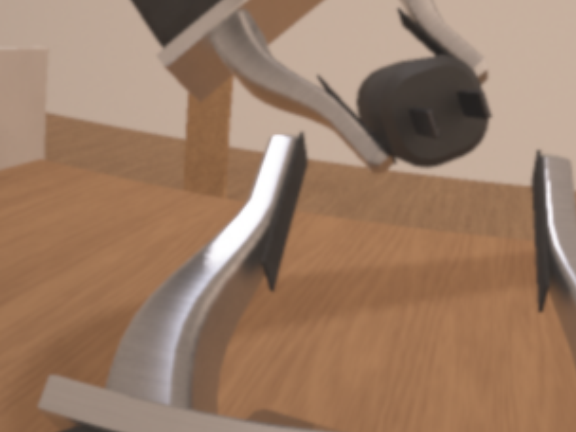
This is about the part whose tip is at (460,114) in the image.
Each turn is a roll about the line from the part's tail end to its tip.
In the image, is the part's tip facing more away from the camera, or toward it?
Toward
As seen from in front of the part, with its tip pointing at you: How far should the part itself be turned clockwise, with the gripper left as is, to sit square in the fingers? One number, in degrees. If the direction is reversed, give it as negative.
-21.5
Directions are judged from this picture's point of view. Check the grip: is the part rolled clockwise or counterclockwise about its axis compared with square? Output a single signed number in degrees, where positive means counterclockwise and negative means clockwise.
-21.5
